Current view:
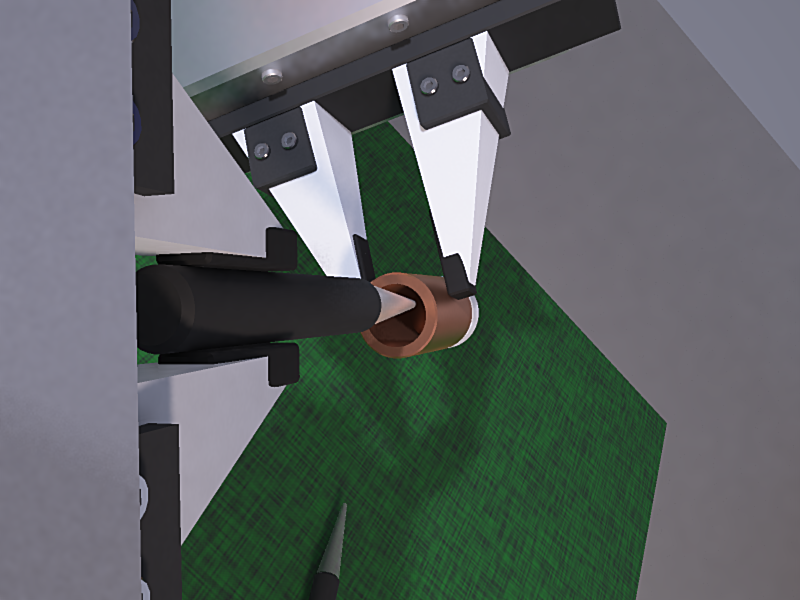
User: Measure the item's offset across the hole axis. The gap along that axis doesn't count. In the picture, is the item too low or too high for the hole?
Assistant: It's too high in the picture.
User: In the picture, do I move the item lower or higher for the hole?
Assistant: Move it lower in the picture.
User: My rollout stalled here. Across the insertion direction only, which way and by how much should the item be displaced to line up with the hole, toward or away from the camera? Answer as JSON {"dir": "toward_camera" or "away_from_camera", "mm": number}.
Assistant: {"dir": "away_from_camera", "mm": 4.4}
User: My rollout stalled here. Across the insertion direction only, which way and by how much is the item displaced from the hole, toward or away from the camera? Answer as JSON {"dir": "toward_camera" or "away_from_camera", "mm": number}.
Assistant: {"dir": "toward_camera", "mm": 4.4}
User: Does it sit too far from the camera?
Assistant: No.
